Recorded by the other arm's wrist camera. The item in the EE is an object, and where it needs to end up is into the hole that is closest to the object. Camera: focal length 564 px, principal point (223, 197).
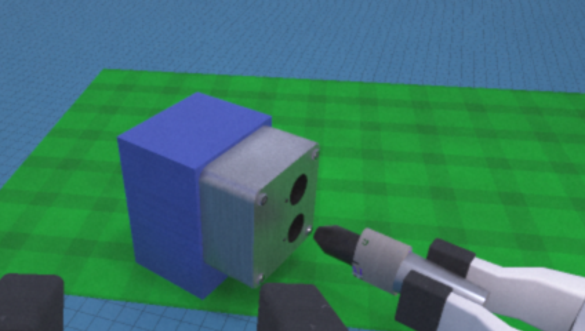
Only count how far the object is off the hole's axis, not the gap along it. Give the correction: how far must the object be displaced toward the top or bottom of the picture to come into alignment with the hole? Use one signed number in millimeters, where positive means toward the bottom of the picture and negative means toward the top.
+1.9 mm
